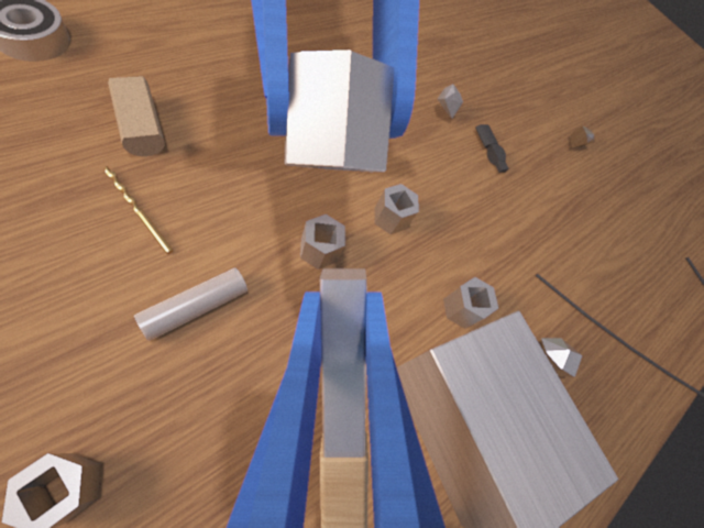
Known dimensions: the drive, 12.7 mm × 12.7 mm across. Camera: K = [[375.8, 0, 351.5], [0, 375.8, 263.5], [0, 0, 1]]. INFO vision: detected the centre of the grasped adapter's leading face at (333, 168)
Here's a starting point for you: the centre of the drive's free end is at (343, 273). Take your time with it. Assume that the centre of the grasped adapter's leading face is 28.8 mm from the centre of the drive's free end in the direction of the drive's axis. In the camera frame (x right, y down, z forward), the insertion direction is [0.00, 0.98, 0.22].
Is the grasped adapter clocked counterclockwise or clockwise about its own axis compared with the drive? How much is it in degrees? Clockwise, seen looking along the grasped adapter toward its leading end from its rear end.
clockwise, 18.1°
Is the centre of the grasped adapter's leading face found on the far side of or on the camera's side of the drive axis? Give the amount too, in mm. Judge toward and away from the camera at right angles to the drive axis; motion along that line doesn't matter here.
camera's side, 9.4 mm
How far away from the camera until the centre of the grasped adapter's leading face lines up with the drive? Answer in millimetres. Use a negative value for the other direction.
9.4
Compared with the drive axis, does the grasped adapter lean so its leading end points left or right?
left
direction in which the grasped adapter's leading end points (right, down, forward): [-0.07, 0.97, 0.22]
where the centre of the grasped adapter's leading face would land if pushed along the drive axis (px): (334, 282)
